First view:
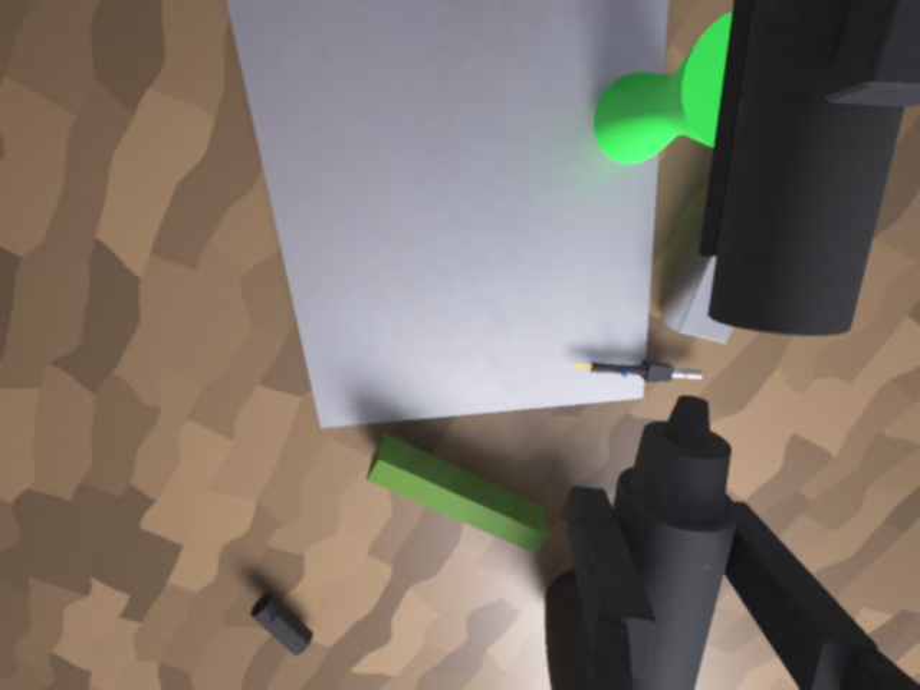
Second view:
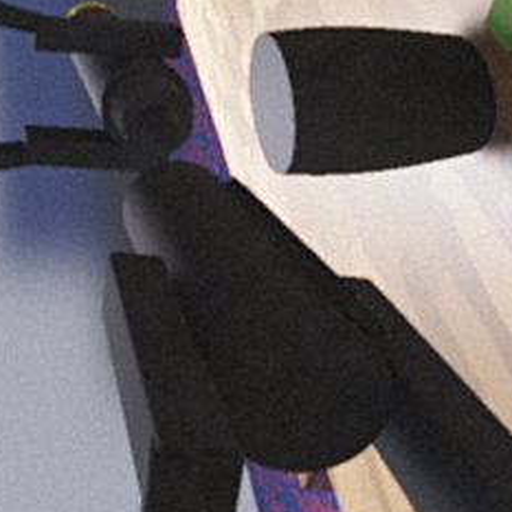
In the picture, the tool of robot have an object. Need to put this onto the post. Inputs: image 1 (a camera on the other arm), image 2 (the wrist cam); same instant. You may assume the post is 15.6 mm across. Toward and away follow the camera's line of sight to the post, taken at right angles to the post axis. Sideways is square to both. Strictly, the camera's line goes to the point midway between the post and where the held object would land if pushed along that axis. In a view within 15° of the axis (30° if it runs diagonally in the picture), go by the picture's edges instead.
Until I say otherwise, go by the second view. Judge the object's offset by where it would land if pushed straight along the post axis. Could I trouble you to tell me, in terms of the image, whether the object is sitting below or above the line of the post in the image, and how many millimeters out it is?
Below, 9.5 mm
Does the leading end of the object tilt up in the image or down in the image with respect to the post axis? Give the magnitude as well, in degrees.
down, 2°
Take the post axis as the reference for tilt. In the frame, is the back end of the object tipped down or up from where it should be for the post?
up
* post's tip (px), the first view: (693, 400)
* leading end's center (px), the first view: (773, 321)
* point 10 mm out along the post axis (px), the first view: (704, 344)
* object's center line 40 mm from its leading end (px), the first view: (830, 29)
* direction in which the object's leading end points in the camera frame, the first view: [0.01, 0.96, 0.28]
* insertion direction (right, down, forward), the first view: [-0.03, 0.96, 0.29]
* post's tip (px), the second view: (165, 133)
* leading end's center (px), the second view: (177, 210)
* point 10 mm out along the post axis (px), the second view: (178, 150)
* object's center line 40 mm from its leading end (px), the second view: (264, 343)
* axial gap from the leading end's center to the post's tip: 14.5 mm
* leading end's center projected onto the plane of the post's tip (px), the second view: (158, 179)
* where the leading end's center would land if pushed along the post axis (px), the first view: (753, 405)
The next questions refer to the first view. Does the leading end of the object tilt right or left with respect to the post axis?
right
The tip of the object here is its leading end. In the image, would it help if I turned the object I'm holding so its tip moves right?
No
